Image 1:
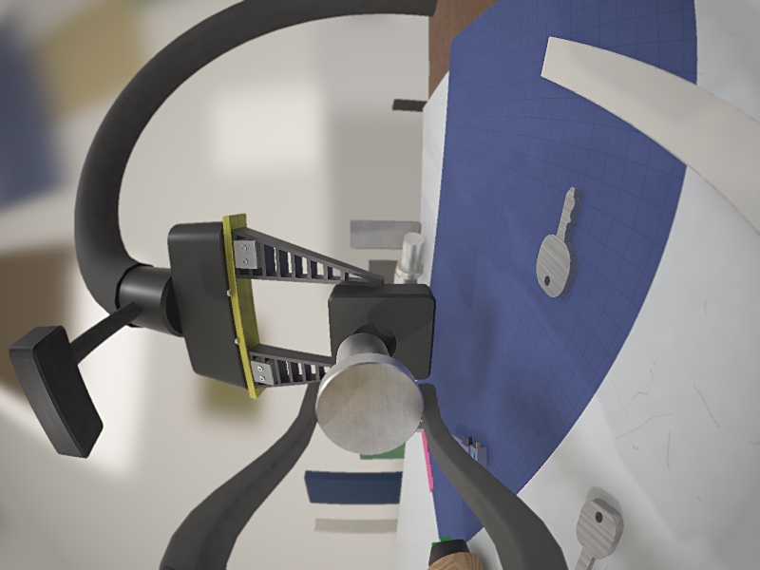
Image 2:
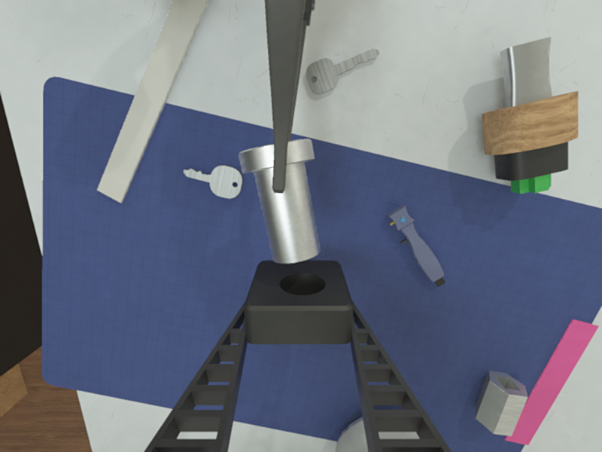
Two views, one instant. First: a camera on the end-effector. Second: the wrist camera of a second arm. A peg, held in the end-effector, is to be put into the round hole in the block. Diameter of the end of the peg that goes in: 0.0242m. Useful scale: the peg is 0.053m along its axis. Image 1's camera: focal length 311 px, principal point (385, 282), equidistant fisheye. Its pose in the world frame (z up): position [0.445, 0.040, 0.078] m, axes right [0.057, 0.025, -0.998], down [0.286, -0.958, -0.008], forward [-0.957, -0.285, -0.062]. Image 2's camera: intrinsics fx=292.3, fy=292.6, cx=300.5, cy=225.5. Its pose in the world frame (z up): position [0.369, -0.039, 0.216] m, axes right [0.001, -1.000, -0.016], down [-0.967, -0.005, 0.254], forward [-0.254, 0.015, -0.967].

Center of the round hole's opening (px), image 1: (373, 344)
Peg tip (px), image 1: (362, 357)
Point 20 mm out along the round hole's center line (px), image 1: (372, 364)
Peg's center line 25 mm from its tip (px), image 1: (365, 378)
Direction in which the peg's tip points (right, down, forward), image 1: [-0.11, -0.10, 0.99]
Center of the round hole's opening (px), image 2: (302, 283)
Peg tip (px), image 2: (296, 254)
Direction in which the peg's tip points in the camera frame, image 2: [0.19, 0.96, 0.19]
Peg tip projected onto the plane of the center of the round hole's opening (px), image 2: (296, 287)
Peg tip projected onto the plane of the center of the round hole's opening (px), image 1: (364, 339)

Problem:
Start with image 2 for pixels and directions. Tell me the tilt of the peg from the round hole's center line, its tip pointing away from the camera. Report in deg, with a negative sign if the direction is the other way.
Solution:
-5

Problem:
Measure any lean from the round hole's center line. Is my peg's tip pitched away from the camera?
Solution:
No.

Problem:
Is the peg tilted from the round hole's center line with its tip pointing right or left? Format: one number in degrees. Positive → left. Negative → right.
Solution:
-11

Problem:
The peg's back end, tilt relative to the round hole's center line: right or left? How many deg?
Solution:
11° left

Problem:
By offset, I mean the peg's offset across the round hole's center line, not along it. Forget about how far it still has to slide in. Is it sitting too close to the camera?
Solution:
Yes

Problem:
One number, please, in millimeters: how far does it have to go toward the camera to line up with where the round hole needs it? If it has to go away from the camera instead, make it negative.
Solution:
-4.7 mm

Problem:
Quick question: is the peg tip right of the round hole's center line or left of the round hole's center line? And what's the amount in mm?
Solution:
3.0 mm left

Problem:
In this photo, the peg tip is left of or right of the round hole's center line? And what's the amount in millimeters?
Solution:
3.0 mm left

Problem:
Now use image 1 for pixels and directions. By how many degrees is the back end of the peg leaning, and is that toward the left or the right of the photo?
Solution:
5°, toward the right.

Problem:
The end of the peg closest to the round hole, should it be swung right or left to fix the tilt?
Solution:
It should be swung right.
